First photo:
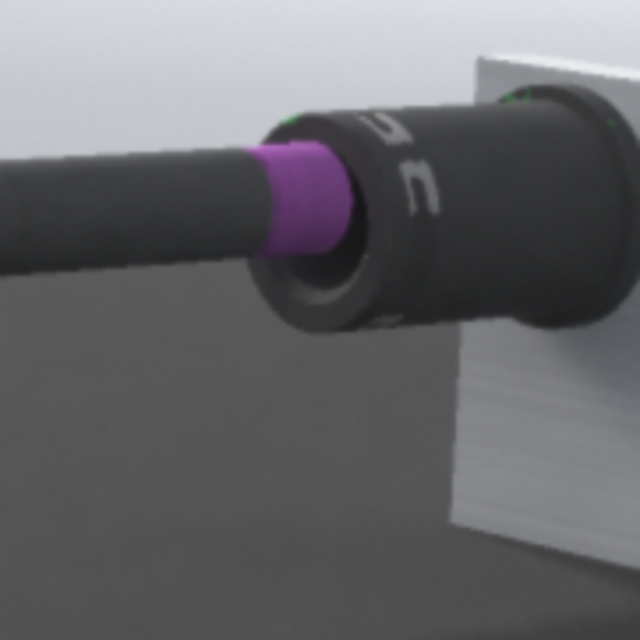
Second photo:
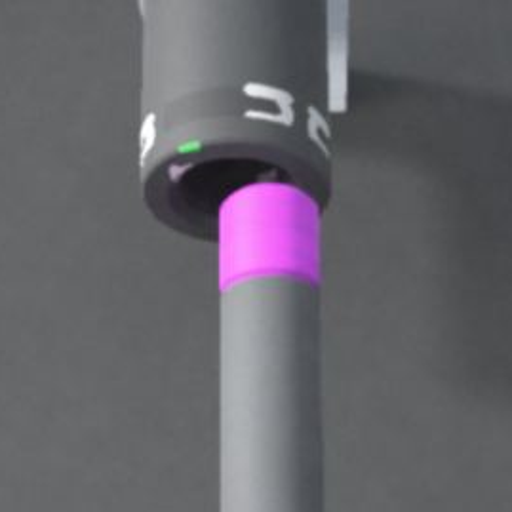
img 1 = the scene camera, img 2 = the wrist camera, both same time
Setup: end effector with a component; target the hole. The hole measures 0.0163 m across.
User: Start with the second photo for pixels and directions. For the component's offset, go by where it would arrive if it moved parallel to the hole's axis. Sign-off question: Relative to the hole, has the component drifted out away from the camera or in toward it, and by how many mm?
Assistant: In toward the camera, 4.1 mm
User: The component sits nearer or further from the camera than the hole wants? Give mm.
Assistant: Nearer, 4.1 mm.
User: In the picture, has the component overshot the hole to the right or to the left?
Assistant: It has overshot to the right.
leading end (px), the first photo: [319, 197]
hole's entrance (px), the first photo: [312, 223]
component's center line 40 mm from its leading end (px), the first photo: [58, 214]
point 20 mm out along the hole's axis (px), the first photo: [186, 231]
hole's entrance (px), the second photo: [236, 197]
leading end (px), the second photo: [269, 206]
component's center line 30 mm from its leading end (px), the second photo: [271, 420]
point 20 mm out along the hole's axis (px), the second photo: [236, 332]
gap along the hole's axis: 3.8 mm
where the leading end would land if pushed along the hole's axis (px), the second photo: [269, 181]
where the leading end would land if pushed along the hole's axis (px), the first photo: [342, 196]
